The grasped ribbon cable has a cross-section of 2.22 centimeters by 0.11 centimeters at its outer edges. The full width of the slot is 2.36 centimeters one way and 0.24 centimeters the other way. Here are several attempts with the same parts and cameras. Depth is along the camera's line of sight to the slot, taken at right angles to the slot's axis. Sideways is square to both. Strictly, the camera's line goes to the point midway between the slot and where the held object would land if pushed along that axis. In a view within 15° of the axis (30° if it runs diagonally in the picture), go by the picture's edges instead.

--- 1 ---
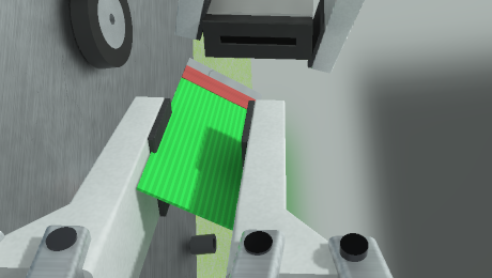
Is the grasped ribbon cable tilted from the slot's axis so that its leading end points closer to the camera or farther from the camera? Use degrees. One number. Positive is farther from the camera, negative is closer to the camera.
0.0

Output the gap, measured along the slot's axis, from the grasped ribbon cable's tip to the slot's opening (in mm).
24.6

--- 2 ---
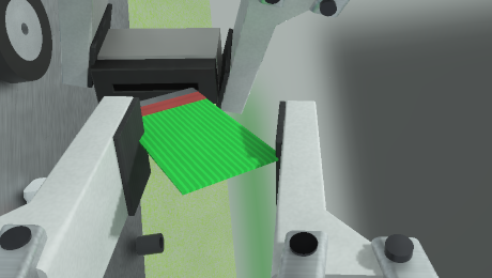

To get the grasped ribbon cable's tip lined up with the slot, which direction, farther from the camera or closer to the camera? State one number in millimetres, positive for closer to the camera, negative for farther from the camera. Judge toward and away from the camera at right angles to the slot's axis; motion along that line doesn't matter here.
-1.9

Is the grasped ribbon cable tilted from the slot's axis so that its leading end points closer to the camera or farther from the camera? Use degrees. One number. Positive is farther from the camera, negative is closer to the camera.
25.8

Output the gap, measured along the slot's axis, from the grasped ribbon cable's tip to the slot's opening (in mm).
7.5

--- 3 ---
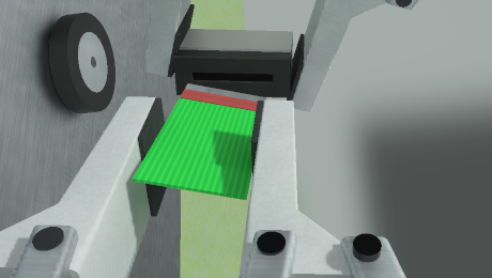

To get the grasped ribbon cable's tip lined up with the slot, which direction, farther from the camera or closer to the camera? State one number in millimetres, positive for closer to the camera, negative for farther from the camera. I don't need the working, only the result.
-0.6

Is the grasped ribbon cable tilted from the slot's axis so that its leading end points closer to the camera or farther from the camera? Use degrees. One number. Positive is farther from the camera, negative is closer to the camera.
5.5

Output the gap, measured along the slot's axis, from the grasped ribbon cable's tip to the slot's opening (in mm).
10.5

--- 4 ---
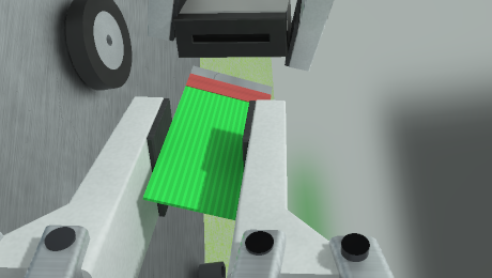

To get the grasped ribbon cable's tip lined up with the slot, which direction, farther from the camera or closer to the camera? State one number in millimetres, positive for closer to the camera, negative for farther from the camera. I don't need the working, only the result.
0.8

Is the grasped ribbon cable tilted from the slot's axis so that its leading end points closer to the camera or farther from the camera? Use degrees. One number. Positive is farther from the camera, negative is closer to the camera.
-2.9

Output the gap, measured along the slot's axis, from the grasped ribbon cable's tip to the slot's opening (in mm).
21.2

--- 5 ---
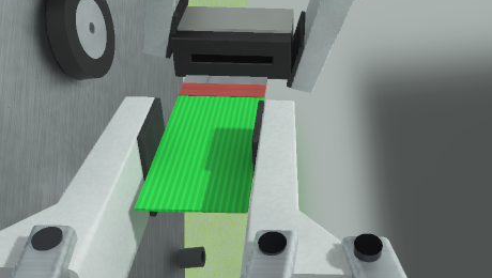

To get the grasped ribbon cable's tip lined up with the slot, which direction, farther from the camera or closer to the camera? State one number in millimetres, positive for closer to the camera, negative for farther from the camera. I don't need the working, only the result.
0.0

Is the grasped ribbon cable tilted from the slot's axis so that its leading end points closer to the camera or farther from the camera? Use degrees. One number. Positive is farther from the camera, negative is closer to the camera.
0.0

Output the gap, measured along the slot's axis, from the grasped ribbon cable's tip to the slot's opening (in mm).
10.2

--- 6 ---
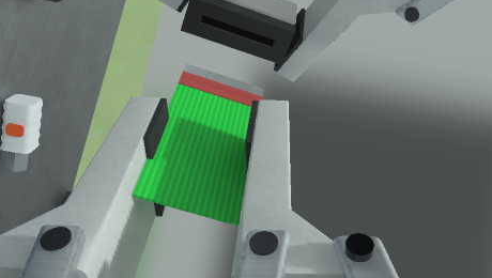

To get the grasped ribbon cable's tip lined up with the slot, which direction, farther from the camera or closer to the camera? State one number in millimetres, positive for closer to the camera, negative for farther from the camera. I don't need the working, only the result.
0.2

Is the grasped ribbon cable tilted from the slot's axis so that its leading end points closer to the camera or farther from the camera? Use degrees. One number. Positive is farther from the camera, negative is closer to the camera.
0.0

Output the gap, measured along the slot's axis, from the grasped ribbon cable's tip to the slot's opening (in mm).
27.8

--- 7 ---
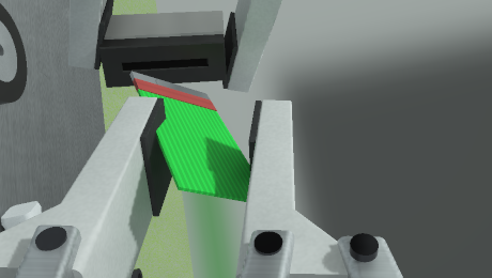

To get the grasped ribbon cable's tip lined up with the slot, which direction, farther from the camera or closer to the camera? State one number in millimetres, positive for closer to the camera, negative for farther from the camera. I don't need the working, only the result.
0.4

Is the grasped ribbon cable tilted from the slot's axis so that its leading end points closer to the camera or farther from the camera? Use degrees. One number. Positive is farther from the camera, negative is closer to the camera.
5.1

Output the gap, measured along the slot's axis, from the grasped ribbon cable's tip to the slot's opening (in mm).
9.8

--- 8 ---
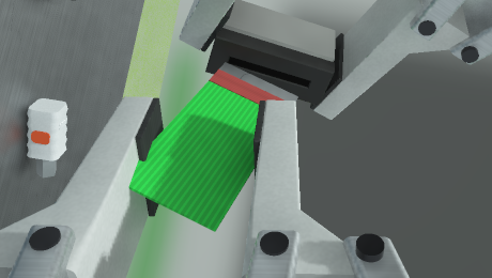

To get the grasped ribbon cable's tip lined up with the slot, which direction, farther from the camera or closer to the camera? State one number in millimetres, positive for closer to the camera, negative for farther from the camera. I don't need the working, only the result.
-0.4

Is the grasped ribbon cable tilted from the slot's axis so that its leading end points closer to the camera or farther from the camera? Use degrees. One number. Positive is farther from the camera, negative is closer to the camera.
3.2

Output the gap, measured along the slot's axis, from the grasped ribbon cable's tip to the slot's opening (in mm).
4.7
